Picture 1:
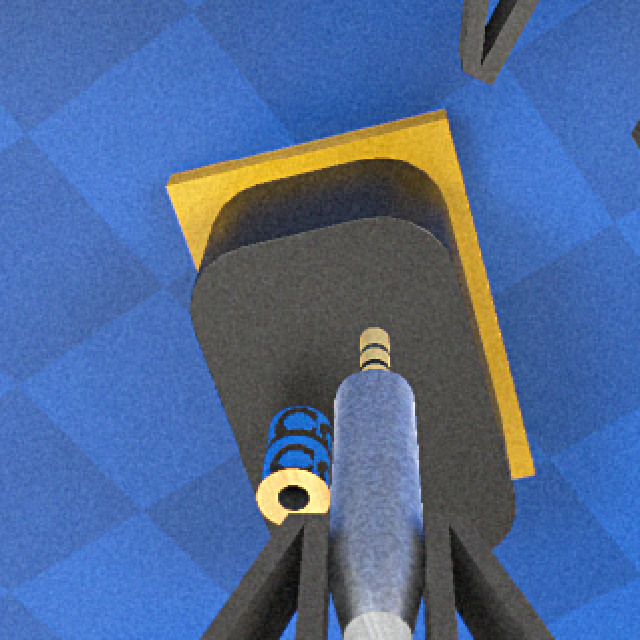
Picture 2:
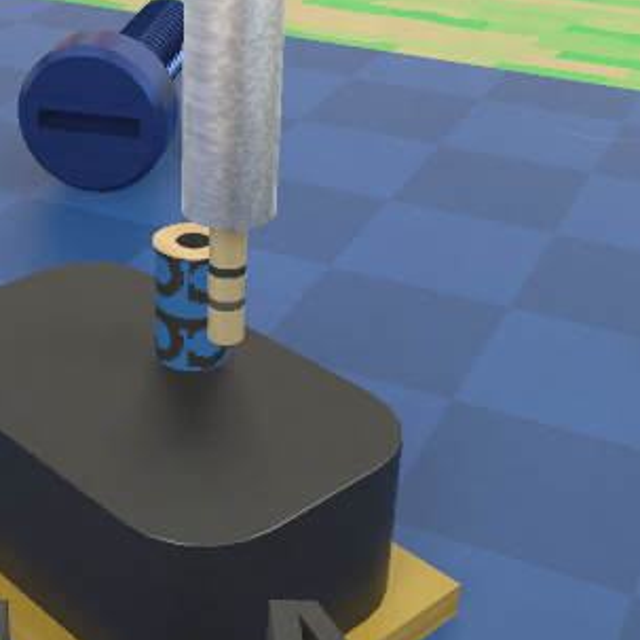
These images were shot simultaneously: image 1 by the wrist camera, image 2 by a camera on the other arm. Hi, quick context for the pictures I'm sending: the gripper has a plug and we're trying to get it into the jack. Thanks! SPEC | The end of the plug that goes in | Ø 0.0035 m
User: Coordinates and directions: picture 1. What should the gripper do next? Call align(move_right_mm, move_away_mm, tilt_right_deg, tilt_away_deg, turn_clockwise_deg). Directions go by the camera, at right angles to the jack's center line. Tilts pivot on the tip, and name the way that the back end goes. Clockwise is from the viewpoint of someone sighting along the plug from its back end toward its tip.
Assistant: align(-8.8, 27.1, 0, 1, 0)
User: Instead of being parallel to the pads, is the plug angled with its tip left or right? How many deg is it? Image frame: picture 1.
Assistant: 0°
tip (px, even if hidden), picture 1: (374, 338)
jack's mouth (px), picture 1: (293, 498)
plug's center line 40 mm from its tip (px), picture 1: (376, 564)
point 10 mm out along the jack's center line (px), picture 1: (288, 549)
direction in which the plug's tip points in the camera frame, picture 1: [-0.01, -0.42, 0.91]
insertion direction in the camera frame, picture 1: [0.00, -0.43, 0.90]
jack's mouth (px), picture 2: (193, 240)
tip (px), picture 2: (225, 340)
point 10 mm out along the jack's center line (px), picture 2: (195, 161)
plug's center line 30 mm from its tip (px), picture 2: (233, 41)
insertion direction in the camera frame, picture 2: [0.00, 0.89, 0.46]
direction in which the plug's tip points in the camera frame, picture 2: [0.01, 0.88, 0.47]
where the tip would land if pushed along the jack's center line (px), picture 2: (224, 369)
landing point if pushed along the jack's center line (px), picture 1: (374, 324)
